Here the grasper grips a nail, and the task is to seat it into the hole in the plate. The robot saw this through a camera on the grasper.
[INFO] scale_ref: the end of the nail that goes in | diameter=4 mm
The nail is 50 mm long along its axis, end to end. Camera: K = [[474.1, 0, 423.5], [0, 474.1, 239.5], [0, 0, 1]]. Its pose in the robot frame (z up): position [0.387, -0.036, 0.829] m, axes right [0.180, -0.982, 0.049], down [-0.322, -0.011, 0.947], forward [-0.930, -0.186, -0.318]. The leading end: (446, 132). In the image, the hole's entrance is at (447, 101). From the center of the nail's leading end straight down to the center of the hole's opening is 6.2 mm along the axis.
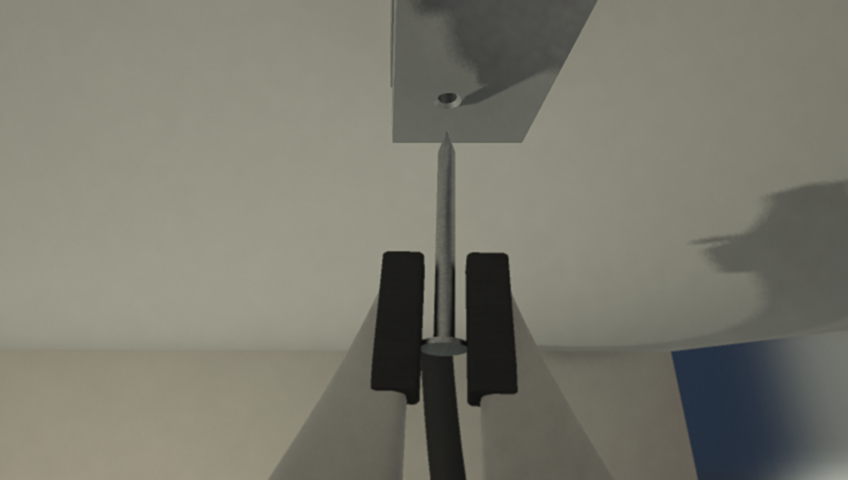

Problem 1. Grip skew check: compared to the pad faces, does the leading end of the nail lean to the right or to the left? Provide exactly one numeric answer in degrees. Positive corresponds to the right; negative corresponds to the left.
0

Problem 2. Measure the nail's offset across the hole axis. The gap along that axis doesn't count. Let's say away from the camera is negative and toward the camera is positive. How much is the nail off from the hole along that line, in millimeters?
-3.1 mm

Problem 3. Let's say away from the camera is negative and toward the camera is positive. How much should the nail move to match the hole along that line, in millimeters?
+3.1 mm

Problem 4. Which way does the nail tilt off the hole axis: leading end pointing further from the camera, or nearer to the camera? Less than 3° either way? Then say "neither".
Further

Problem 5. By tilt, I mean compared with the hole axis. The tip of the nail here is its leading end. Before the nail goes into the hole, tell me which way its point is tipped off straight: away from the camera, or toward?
Away

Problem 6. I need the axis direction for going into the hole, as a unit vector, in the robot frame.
[0.00, 0.00, -1.00]

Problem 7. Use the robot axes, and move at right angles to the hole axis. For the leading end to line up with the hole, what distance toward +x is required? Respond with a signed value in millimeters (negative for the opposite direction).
3.2

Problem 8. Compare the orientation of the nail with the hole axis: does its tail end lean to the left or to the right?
Left

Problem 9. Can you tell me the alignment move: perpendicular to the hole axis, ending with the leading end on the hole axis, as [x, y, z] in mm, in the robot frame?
[3.2, 0.1, 0.0]

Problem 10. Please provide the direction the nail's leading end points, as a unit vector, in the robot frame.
[-0.15, -0.11, -0.98]
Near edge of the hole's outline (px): (447, 95)
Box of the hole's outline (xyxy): [438, 95, 457, 106]
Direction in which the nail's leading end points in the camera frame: [0.03, -0.88, 0.48]
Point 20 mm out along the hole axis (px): (453, 181)
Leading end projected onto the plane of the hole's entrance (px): (445, 109)
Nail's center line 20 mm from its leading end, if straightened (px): (453, 214)
